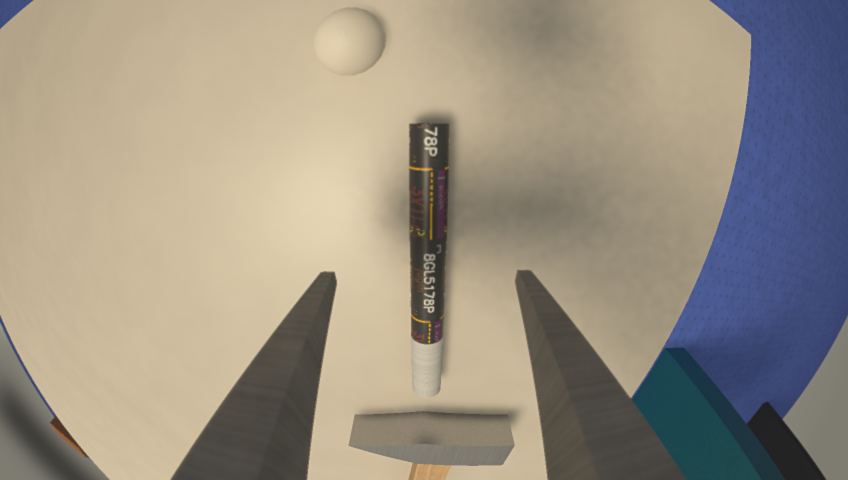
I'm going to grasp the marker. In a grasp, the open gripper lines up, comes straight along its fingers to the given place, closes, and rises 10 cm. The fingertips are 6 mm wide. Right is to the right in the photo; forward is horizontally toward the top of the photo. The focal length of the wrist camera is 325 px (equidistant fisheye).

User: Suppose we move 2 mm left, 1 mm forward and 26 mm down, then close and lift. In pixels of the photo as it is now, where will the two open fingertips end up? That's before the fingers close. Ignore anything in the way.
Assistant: (347, 244) and (496, 243)

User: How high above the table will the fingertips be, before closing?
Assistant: 19 mm

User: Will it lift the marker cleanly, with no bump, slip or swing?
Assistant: No

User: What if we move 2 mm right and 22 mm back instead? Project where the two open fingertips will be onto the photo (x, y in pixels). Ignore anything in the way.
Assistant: (350, 330) and (514, 328)

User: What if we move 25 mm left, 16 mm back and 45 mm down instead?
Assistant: (313, 262) and (436, 262)

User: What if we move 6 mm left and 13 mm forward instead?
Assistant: (313, 241) and (501, 240)
